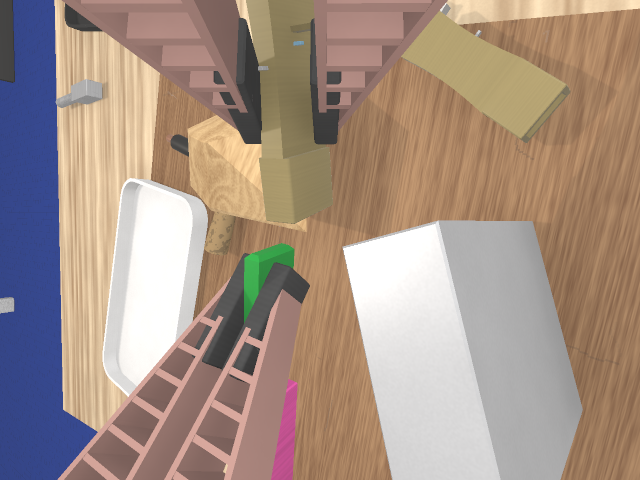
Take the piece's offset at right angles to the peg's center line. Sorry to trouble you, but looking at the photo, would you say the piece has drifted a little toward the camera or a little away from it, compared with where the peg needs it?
away

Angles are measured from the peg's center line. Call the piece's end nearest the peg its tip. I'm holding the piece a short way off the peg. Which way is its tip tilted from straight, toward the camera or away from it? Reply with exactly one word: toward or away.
away

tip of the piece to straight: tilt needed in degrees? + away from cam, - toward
-2°

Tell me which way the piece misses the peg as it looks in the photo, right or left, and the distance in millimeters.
Right, 9 millimeters

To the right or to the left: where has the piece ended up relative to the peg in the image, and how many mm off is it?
To the right, 9 mm

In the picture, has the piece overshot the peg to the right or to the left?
It has overshot to the right.

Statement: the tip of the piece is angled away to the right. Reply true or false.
true
